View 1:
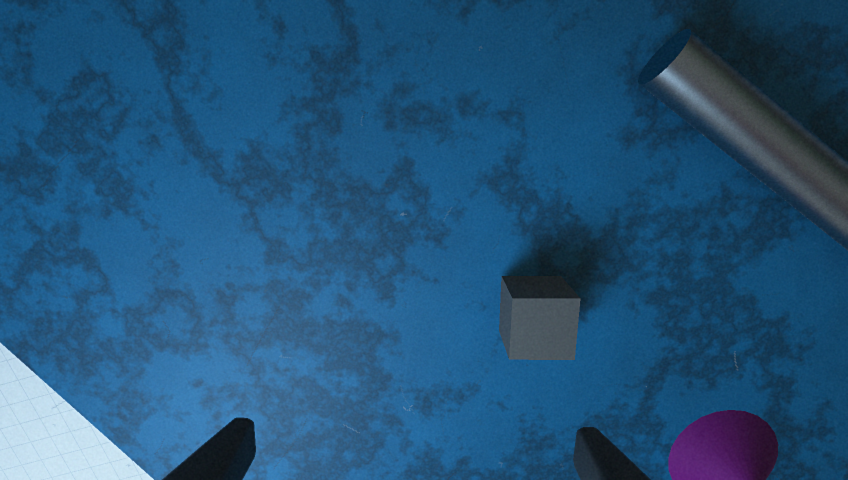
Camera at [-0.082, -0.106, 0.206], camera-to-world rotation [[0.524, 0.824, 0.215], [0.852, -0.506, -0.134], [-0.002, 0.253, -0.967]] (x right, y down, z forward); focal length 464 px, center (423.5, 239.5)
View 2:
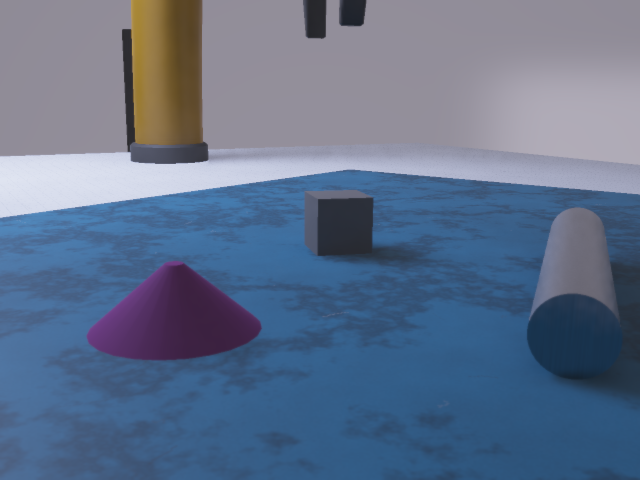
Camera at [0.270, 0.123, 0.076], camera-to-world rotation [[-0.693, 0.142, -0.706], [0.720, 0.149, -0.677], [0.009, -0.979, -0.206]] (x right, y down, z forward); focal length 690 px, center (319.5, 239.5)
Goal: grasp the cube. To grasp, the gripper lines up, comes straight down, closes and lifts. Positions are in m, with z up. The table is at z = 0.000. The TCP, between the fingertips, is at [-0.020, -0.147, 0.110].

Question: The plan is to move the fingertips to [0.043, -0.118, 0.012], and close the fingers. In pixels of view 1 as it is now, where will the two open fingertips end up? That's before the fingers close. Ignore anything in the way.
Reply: [459, 368] and [624, 373]

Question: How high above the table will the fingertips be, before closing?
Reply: 0.012 m

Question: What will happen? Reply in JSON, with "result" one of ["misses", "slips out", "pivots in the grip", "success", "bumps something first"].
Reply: {"result": "misses"}

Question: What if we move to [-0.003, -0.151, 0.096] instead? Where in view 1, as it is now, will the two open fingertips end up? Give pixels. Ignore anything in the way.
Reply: [297, 453] and [573, 460]
